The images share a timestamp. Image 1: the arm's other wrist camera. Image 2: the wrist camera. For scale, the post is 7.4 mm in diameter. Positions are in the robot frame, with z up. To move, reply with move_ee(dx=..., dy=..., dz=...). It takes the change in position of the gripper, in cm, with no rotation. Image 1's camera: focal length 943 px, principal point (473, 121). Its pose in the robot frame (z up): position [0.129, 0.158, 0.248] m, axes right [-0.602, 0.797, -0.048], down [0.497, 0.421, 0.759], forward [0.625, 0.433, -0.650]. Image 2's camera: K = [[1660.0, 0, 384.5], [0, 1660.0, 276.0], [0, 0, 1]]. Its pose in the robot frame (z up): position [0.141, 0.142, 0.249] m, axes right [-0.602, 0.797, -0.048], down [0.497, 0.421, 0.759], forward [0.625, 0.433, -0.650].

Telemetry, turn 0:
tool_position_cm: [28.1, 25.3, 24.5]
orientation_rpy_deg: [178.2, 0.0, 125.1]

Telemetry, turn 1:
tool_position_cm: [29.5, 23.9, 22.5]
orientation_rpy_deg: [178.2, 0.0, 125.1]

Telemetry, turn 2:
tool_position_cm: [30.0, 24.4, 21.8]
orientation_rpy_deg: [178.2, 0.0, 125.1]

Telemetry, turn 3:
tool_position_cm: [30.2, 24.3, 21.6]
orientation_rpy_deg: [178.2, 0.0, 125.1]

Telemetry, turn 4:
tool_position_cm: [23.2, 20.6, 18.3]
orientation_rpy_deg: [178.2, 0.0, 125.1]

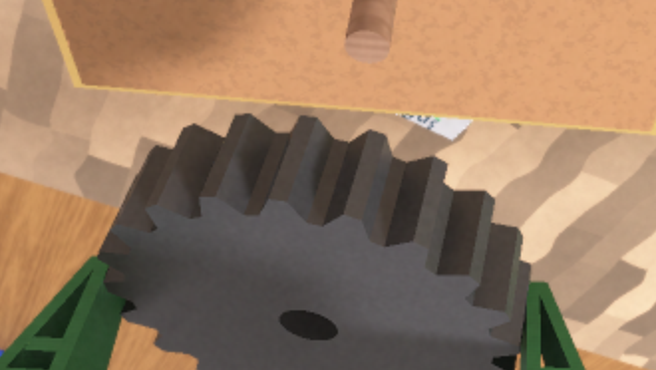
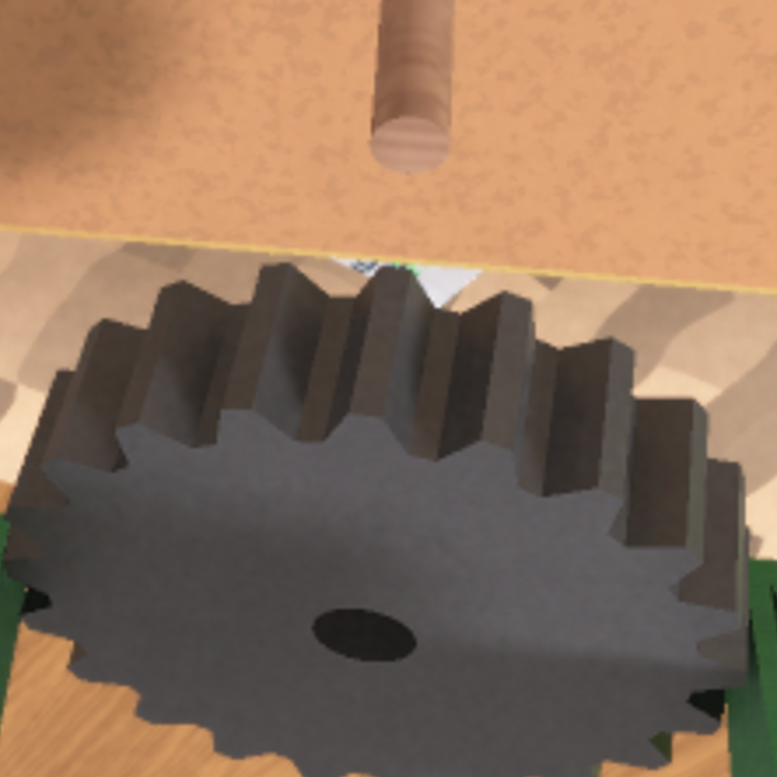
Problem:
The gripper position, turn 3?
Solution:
[30.2, 24.3, 21.6]
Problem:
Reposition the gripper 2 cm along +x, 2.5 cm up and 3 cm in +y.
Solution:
move_ee(dx=2.0, dy=3.0, dz=2.5)
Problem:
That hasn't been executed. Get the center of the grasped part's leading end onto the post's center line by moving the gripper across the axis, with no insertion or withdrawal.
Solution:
move_ee(dx=0.0, dy=0.0, dz=0.0)
